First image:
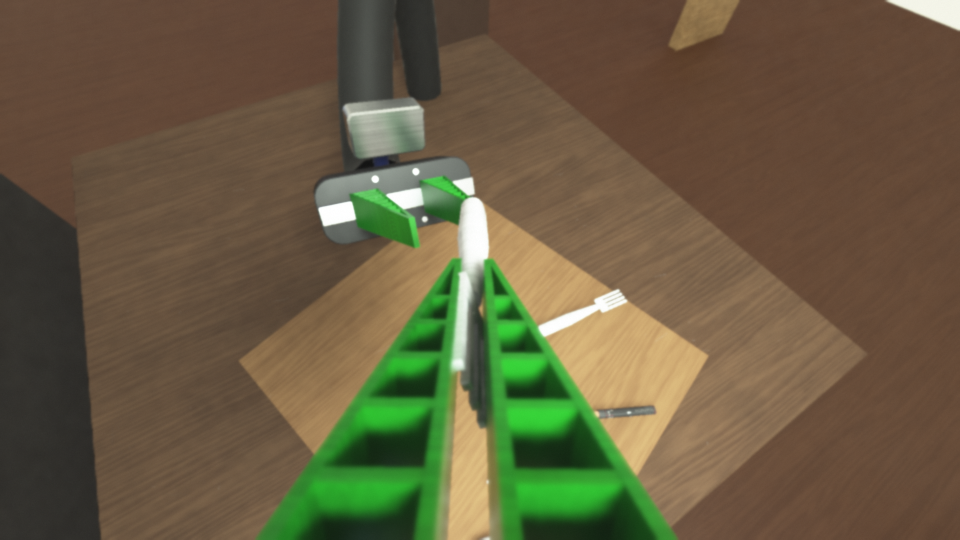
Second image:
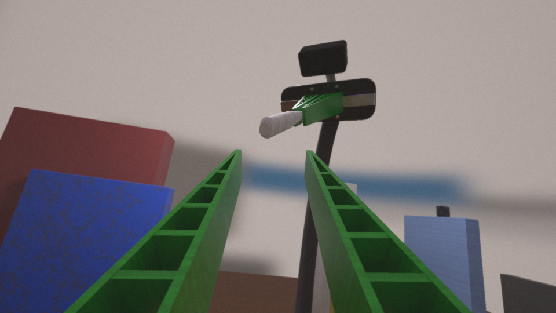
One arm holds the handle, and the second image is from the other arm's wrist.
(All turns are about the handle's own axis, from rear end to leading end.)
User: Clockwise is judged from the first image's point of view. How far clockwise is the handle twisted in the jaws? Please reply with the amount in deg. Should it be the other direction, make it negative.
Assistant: -18
